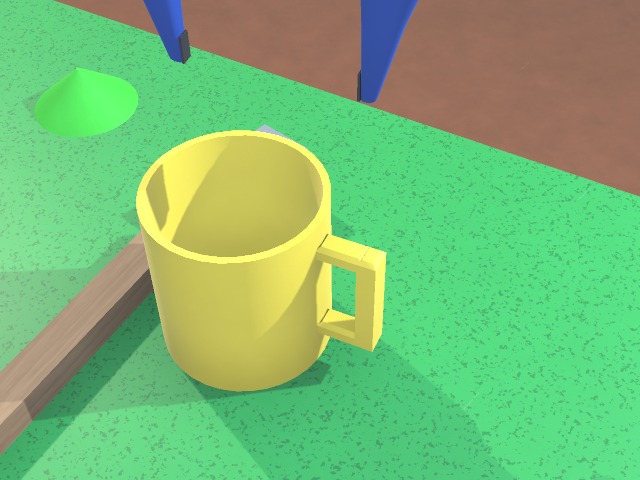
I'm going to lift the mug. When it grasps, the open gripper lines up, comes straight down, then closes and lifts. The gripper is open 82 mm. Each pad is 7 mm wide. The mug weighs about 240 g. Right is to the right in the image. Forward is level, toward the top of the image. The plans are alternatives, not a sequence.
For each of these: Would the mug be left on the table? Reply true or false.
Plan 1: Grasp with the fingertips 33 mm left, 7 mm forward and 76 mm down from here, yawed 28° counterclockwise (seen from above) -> true
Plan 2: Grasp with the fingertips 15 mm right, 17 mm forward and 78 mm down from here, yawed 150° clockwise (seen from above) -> true
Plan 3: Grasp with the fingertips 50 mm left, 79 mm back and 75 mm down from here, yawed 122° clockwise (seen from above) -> false
